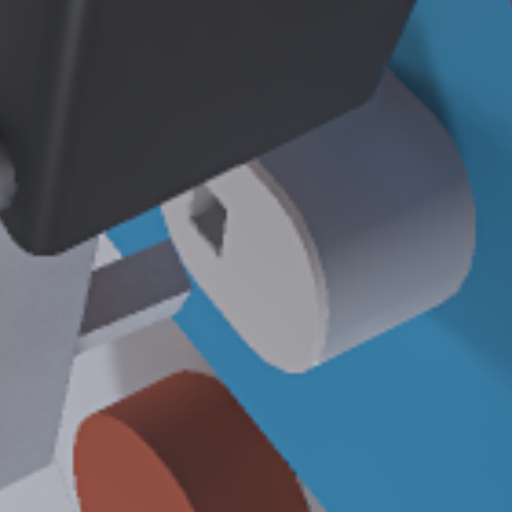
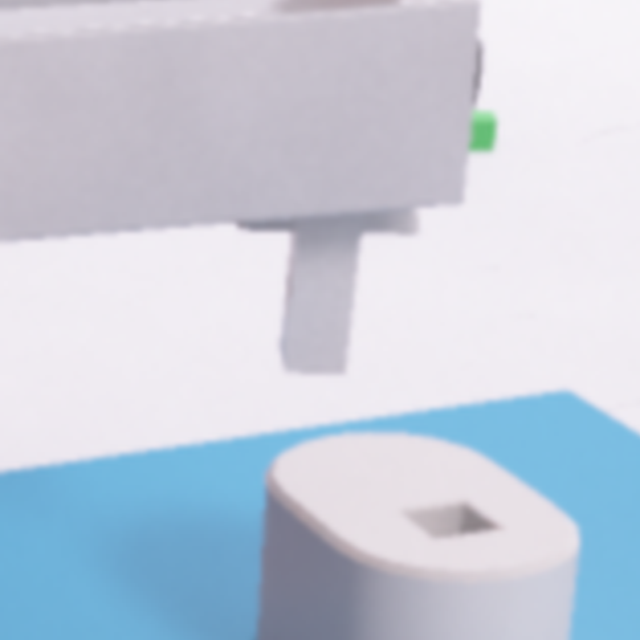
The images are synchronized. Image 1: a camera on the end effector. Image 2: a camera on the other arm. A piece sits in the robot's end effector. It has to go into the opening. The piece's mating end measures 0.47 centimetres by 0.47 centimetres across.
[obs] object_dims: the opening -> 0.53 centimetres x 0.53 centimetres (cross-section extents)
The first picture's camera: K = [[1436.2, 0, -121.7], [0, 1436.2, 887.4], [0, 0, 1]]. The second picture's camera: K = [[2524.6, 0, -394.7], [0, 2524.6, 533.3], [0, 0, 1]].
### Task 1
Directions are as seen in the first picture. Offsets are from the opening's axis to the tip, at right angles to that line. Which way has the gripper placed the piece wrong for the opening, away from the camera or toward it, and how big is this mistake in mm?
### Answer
Toward the camera, 11.6 mm.

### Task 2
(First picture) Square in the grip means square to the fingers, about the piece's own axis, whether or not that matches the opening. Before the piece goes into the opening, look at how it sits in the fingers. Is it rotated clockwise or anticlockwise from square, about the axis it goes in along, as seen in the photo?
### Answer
It's rotated clockwise from square.

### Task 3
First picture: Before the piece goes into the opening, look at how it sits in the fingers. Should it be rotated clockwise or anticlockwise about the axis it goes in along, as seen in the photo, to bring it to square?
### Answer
It should be rotated anticlockwise.

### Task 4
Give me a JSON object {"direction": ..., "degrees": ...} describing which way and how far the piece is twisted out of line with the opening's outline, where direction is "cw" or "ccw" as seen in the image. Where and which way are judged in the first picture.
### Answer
{"direction": "cw", "degrees": 22.5}

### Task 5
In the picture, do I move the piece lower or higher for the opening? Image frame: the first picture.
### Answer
Move it higher in the picture.
